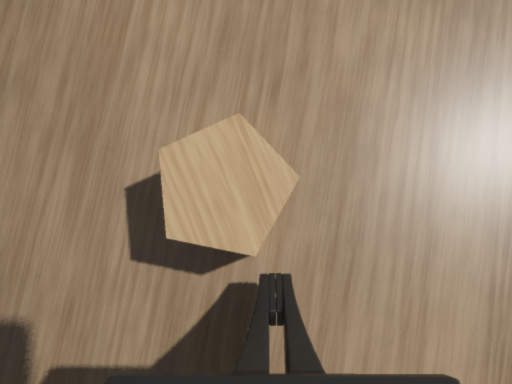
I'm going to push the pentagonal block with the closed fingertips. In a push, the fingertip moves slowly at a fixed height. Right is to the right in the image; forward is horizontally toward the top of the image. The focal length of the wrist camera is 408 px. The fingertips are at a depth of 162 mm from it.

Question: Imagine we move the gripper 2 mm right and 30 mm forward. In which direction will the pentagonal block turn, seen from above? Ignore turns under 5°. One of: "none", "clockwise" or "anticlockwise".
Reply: anticlockwise
